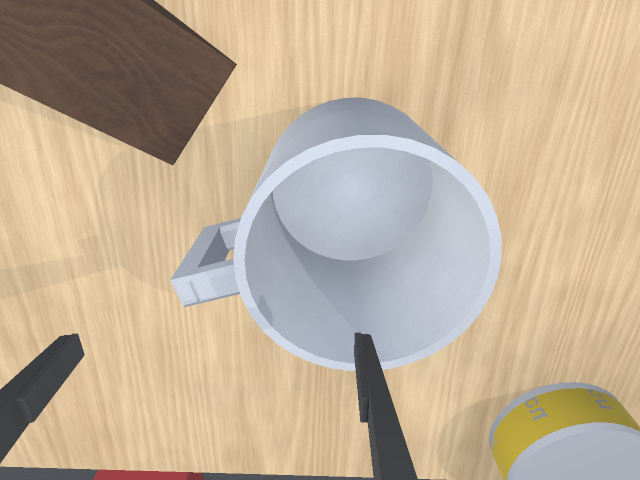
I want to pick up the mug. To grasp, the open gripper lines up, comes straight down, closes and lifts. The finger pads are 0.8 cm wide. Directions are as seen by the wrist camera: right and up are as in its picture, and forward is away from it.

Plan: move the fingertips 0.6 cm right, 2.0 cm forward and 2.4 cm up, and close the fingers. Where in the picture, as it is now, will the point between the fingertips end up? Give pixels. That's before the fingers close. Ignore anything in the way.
(250, 256)

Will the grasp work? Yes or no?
Yes

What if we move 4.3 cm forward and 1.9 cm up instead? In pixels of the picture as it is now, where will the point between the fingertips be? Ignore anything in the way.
(244, 264)

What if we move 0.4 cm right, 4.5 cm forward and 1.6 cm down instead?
(256, 355)

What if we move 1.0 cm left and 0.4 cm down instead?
(180, 356)

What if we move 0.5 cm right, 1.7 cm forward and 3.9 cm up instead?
(247, 208)
